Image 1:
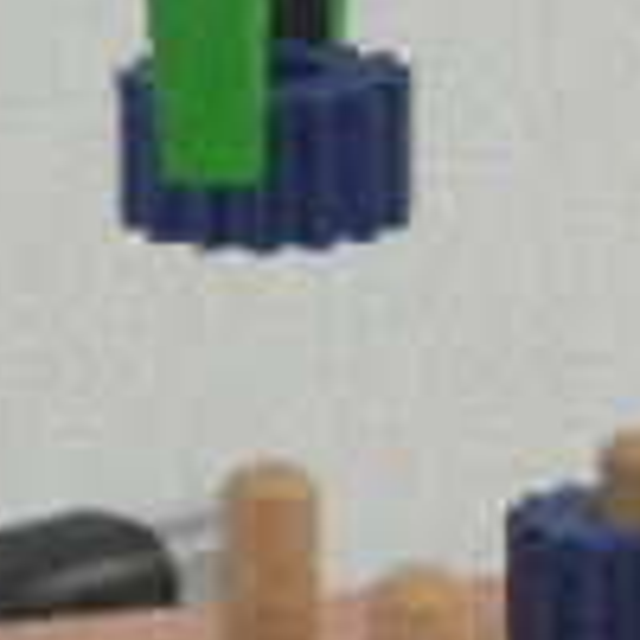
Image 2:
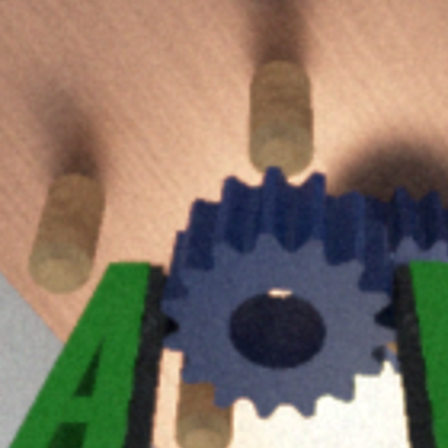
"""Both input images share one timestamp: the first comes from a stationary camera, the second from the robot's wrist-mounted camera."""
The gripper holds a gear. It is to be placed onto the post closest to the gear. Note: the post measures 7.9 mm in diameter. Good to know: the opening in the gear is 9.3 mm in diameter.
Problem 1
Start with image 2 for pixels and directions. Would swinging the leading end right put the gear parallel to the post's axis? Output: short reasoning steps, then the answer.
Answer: Leading end at (282, 258)
10 mm back along its center line: (277, 321)
If it were straight, that would be at (282, 321)
The difference has a component of 5.2 px left
At about 10.46 px/mm, that's 5.2 / 10.46 = 0.5 mm
Its tail end leans asin(0.5 / 10) = 3° that way, so its leading end points right
Answer: No

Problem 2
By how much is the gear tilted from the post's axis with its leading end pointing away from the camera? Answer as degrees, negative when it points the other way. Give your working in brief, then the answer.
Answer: Leading end at (282, 258)
10 mm back along its center line: (277, 321)
If it were straight, that would be at (282, 321)
The difference has a component of 0.0 px away from the camera
At about 8.31 px/mm, that's 0.0 / 8.31 = 0.0 mm
Its tail end leans asin(0.0 / 10) = 0° that way
Answer: 0

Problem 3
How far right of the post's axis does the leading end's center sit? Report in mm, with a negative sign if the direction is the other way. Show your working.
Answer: Leading end at (282, 258), post at (280, 157)
Gap along the axis ≈ 19.8 mm
Pushed straight on, it lands at (282, 155)
Its miss has a component of 1.5 px right
Scale that way ≈ 8.64 px/mm
Offset = 1.5 / 8.64 = 0.2 mm
Answer: 0.2
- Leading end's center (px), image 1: (266, 217)
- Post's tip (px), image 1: (270, 469)
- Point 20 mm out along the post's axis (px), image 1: (270, 215)
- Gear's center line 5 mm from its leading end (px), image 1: (265, 153)
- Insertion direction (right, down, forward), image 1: [0.00, 0.96, 0.29]
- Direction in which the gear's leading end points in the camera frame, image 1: [0.01, 0.94, 0.34]
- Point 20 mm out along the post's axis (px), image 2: (281, 262)
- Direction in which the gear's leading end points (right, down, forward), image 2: [0.05, -0.44, 0.89]
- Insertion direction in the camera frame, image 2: [0.00, -0.44, 0.90]
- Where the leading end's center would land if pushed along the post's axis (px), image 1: (266, 469)

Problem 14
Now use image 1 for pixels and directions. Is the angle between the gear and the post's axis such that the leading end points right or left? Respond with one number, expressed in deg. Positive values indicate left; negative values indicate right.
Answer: -1
